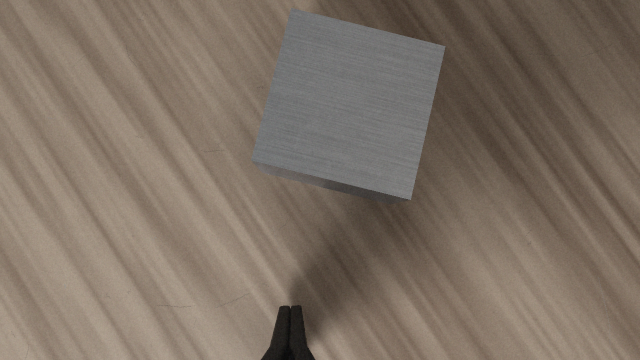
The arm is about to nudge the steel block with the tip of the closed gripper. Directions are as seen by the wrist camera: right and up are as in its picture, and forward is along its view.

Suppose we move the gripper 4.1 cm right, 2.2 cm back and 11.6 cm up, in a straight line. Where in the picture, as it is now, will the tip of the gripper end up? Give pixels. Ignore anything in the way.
(409, 7)

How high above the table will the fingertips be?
3.9 cm

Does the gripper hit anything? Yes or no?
Yes
